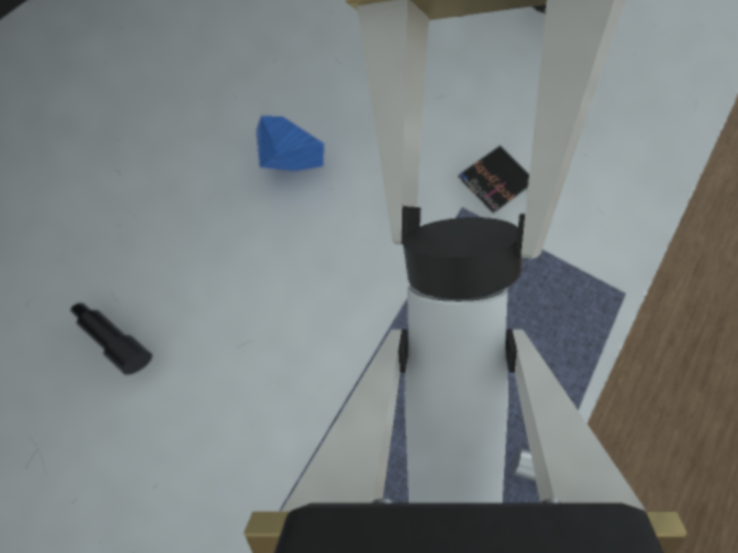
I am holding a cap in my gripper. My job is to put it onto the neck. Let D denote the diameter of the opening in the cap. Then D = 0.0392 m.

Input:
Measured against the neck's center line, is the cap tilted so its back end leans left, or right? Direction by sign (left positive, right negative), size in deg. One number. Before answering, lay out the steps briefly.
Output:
Leading end at (463, 272)
10 mm back along its center line: (462, 247)
If it were straight, that would be at (464, 246)
The difference has a component of 2.1 px left
At about 2.72 px/mm, that's 2.1 / 2.72 = 0.8 mm
Its back end leans asin(0.8 / 10) = 5° that way, so its leading end points right
Answer: 5
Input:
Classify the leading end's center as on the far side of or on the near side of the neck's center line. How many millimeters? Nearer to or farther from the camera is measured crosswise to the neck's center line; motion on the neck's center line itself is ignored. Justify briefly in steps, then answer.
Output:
Leading end at (463, 272), neck at (457, 286)
Gap along the axis ≈ 4.7 mm
Pushed straight on, it lands at (463, 284)
Its miss has a component of 1.9 px to the far side
Scale that way ≈ 0.75 px/mm
Offset = 1.9 / 0.75 = 2.5 mm
Answer: 2.5 mm to the far side
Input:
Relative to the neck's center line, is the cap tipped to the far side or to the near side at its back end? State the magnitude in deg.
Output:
9° to the near side
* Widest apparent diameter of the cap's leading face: 114 px
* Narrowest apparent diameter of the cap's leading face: 46 px
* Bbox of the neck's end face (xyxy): [409, 274, 505, 301]
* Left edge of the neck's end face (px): (409, 285)
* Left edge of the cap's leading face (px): (408, 276)
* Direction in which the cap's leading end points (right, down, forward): [0.08, 0.86, 0.50]
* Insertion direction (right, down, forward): [0.00, 0.93, 0.36]
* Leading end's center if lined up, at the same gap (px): (457, 274)
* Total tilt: 10°
